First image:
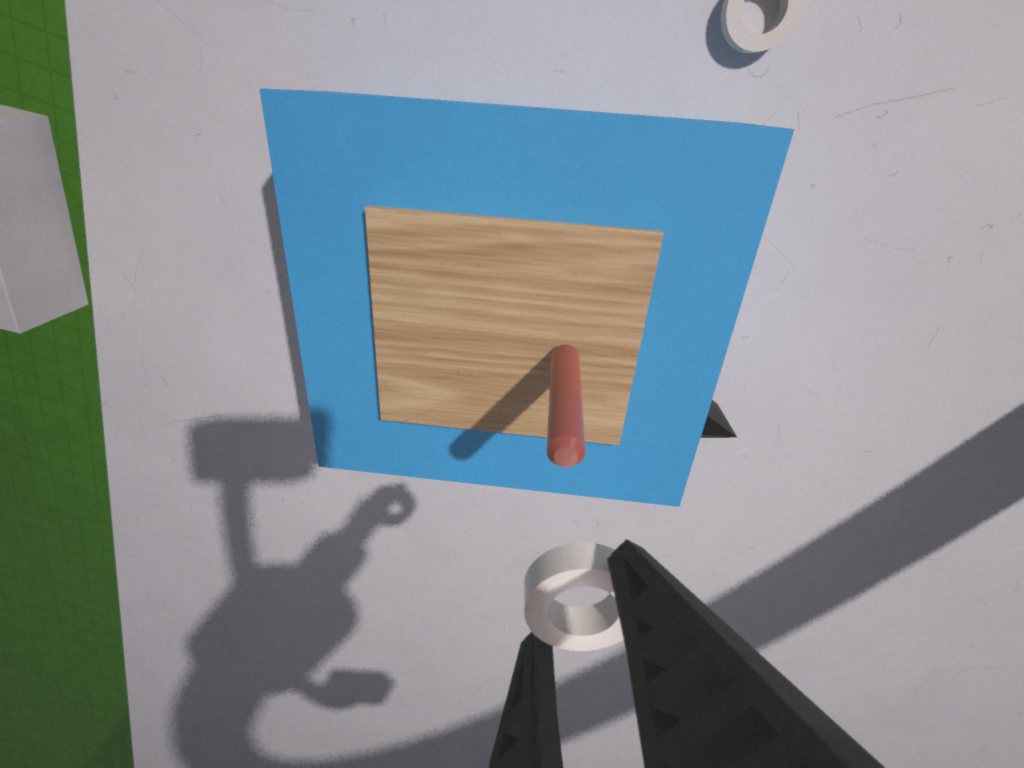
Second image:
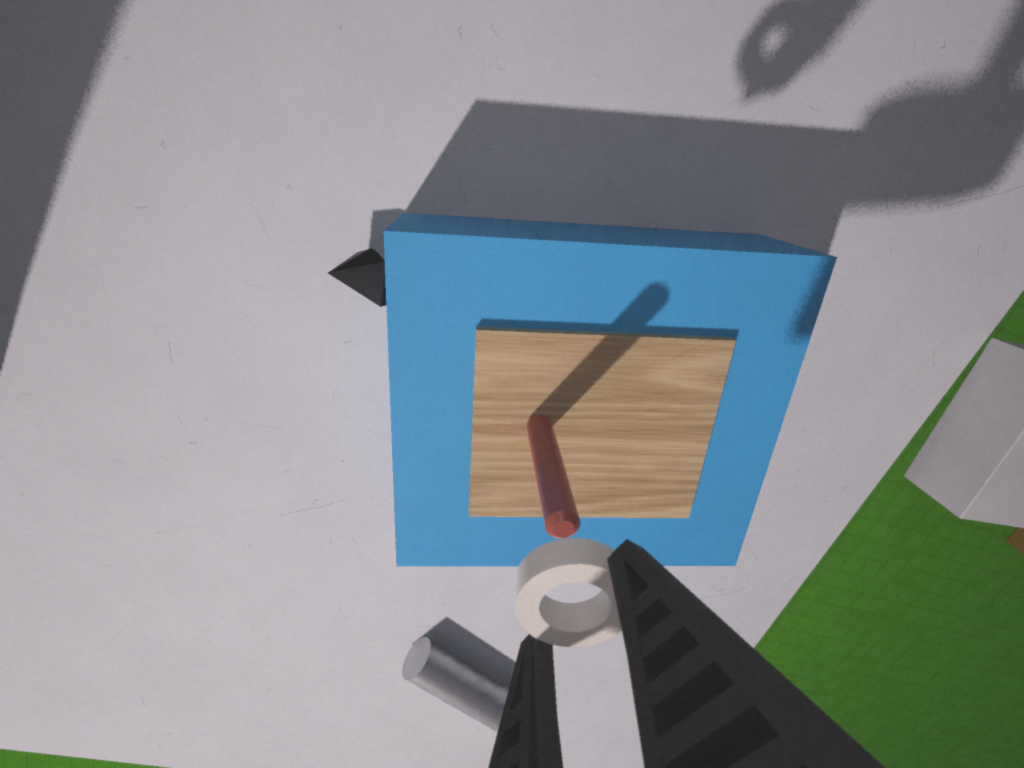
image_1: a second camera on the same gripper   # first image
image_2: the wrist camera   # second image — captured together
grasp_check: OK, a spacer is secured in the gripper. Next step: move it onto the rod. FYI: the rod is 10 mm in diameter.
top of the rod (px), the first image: (565, 456)
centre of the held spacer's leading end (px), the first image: (580, 583)
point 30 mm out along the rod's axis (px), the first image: (566, 547)
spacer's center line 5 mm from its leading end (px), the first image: (582, 603)
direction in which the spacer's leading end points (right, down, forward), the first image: [0.01, -0.45, 0.89]
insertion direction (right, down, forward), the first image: [0.09, -0.49, 0.87]
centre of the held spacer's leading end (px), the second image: (571, 579)
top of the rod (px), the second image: (563, 529)
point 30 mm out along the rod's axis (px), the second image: (585, 621)
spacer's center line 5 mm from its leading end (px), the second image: (574, 598)
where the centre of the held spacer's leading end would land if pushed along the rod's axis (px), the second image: (552, 495)
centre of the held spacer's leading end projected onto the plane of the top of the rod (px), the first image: (577, 492)

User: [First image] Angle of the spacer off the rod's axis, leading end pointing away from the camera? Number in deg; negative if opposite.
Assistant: 2

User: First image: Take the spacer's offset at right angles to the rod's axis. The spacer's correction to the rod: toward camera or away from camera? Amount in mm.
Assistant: Toward camera, 11.8 mm.

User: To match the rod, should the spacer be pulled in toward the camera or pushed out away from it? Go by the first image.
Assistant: Pulled in

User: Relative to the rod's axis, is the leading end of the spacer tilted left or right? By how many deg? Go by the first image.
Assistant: 5° left

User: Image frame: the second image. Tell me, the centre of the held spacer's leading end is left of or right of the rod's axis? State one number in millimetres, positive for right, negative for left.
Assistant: -0.9
